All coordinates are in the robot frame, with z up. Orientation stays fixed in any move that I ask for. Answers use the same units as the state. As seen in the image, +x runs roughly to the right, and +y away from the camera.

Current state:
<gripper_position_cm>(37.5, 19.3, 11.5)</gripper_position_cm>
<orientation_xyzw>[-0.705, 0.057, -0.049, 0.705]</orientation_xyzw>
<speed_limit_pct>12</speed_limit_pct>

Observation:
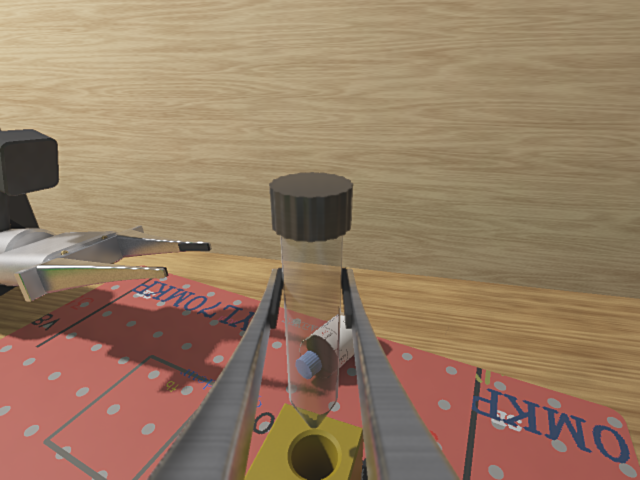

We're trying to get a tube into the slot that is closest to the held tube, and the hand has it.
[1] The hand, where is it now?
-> (37.5, 19.3, 11.5)

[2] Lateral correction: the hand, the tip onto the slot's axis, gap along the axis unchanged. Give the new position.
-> (37.5, 19.1, 11.5)

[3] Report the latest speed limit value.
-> 12%
